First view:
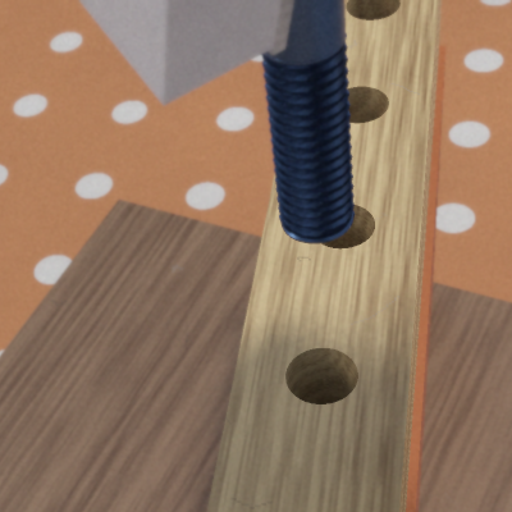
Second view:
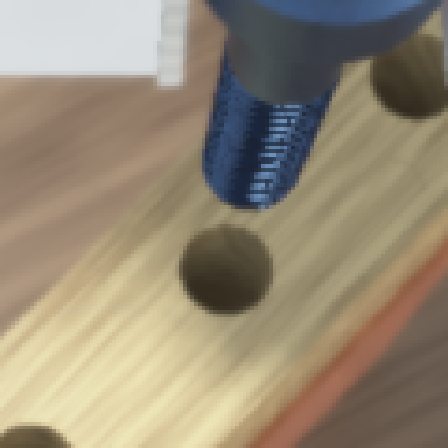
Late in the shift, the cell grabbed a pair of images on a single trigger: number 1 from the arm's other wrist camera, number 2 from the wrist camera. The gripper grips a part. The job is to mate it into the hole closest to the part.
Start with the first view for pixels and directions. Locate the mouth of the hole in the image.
x=321, y=375
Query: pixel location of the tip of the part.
x=317, y=220
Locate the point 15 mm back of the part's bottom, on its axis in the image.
x=308, y=104
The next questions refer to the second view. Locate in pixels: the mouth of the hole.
x=226, y=270
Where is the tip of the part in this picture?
x=250, y=164
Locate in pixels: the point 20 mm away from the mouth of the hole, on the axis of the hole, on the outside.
x=249, y=196
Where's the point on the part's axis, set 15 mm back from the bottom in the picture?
x=273, y=90
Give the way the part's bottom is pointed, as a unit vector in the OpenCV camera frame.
[0.01, 0.09, 1.00]
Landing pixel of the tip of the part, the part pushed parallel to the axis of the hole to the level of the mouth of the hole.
x=219, y=268
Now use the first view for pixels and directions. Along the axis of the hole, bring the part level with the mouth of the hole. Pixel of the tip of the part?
x=326, y=374
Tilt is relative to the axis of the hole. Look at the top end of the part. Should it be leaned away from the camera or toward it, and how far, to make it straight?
Toward the camera, 2 degrees
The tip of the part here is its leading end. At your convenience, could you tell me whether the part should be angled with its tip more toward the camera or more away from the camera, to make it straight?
Away
